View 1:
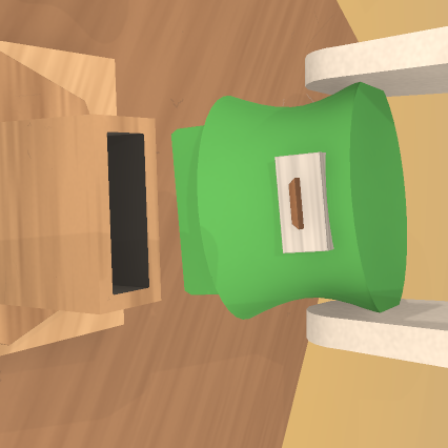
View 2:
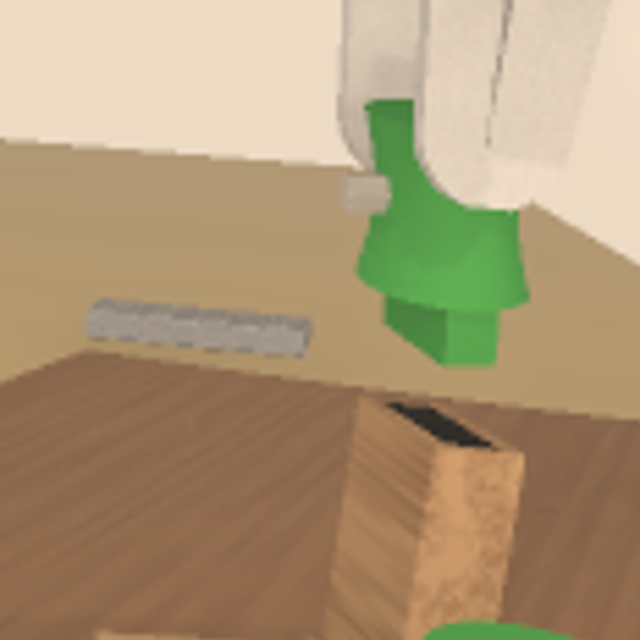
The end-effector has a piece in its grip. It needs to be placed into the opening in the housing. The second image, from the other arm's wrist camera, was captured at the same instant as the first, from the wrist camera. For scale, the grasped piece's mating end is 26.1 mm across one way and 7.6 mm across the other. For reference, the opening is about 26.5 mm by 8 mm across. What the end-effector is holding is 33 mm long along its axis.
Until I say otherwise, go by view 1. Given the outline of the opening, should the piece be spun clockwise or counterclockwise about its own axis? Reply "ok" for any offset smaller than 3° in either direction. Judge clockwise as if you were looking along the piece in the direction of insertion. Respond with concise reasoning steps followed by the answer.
Across its leading end, its midline runs from [184, 134] to [197, 287]
Matched to the opening, that would run from [184, 134] to [197, 287]
So it's rolled about 0°
Final answer: ok

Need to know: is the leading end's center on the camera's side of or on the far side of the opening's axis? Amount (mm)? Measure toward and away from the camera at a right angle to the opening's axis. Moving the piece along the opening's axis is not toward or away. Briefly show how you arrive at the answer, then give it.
View 1: leading end at [191, 211], opening at [128, 212]
View 2: leading end at [436, 344], opening at [438, 424]
Let g be the gap along the axis, d the offset away from view 1's camera, and s the offset downward in view 1
s ≈ -0.2 mm
In view 1 it looks 9.6 mm out along the axis: 0.68 g + 0.73 d = 9.6
In view 2 it looks 11.2 mm out along the axis: 0.98 g - 0.06 d + 0.17 s = 11.2
Solving: g = 11.6 mm, d = 2.3 mm
Final answer: far side, 2.3 mm

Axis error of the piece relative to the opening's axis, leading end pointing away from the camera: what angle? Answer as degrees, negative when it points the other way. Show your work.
If it were straight, the piece would be seen about 48° from end-on
It's seen about 55° from end-on
Its tail end leans 55 - 48 = 7° away from the camera, so its leading end points towards the camera
Final answer: -7

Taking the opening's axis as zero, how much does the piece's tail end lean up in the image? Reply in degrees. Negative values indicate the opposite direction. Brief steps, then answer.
Leading end at [191, 211]
30 mm back along its center line: [363, 197]
If it were straight, that would be at [352, 212]
The difference has a component of 15.2 px up in the image
At about 6.95 px/mm, that's 15.2 / 6.95 = 2.2 mm
Its tail end leans asin(2.2 / 30) = 4° that way, so its leading end points down in the image
Final answer: 4

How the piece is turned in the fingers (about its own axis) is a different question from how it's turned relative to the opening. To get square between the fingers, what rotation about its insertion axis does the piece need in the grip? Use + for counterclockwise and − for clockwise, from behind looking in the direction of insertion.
-2°

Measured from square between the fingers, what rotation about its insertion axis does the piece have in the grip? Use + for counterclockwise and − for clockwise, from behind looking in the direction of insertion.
2°
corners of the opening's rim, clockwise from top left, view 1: [106, 131], [144, 133], [149, 287], [112, 295]
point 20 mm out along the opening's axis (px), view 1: [222, 212]
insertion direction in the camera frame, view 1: [-0.87, 0.01, 0.48]
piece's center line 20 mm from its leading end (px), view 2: [445, 205]
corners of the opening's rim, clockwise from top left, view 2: [381, 402], [431, 406], [500, 448], [446, 444]
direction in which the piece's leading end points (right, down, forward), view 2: [-0.07, 0.99, 0.10]
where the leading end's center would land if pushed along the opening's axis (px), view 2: [423, 423]
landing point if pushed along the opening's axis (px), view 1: [139, 210]

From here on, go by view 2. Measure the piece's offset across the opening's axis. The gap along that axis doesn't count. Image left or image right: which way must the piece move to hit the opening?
Image right

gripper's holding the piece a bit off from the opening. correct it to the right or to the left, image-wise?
to the right
